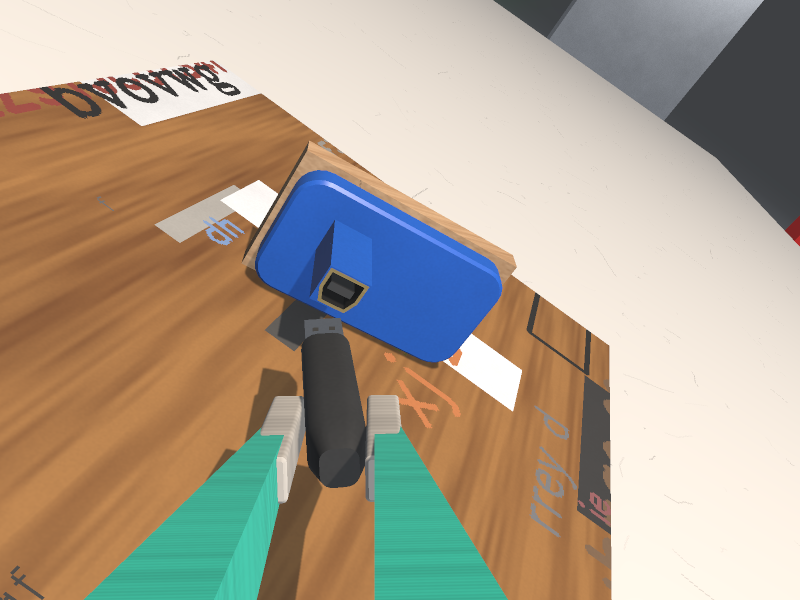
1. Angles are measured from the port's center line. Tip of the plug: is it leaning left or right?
Left.

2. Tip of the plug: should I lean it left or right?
Right.

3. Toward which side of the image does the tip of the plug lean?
Left

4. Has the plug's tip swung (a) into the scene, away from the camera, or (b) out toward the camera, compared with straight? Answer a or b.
a

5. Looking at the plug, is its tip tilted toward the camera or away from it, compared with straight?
away

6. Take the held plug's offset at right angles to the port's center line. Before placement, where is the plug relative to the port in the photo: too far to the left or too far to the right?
It's too far to the left.

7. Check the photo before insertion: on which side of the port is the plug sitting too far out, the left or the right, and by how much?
The left, 3.2 mm

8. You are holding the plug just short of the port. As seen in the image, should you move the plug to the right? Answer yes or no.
Yes

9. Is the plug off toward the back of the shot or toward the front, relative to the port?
Toward the back

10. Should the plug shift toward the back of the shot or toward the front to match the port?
Toward the front

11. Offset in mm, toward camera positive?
-0.9 mm

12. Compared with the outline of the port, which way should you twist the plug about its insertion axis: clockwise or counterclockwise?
Twist it clockwise.

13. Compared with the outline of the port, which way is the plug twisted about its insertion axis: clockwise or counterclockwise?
It's twisted counterclockwise.
